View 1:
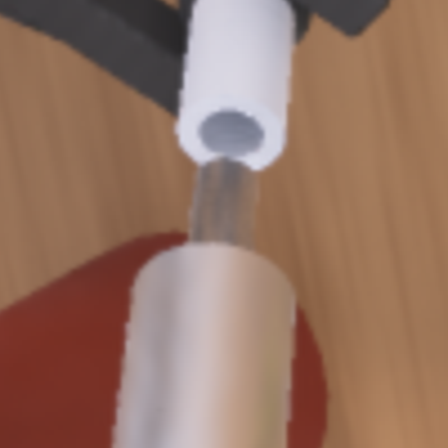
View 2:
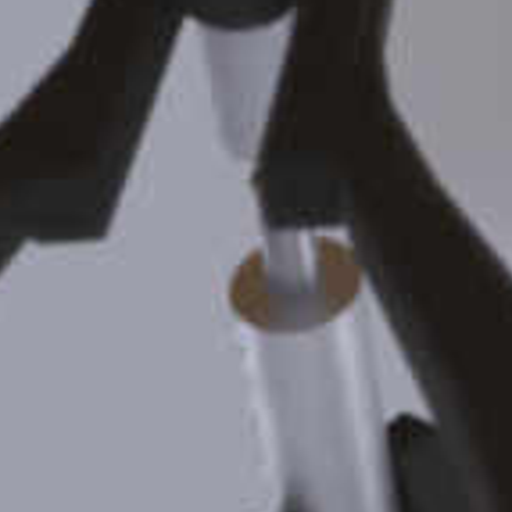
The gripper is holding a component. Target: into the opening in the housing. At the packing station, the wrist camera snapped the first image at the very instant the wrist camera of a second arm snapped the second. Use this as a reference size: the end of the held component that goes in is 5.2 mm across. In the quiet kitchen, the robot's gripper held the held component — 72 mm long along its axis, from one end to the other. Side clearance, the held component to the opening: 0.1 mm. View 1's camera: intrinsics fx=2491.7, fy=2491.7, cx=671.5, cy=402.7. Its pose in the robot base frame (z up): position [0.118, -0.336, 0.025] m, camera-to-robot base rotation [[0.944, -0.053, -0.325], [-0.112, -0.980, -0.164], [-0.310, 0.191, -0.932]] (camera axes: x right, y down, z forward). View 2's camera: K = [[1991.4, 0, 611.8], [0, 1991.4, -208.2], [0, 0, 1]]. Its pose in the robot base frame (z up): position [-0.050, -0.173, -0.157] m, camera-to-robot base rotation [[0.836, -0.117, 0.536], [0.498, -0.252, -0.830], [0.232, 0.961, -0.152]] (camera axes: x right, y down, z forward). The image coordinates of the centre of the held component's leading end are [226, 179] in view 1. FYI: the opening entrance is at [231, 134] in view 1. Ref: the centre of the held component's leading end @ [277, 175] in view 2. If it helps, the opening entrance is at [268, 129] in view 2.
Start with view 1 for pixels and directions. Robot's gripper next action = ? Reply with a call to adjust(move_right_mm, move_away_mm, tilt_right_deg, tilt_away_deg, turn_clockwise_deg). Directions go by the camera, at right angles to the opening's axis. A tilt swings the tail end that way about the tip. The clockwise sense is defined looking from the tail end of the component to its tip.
adjust(0.0, 0.1, 0, 0, 0)
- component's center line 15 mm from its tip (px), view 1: [213, 311]
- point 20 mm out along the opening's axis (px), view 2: [295, 289]
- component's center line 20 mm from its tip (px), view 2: [303, 329]
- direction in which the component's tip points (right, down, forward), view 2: [-0.04, -0.85, -0.53]
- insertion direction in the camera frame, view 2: [-0.04, -0.85, -0.53]
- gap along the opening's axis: 5.4 mm
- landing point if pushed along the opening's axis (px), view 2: [269, 129]
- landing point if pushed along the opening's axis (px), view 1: [231, 134]
